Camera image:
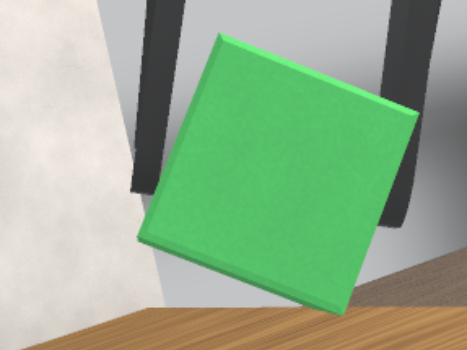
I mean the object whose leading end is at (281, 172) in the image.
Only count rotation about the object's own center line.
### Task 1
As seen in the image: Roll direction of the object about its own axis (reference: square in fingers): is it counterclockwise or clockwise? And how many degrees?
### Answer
14° clockwise
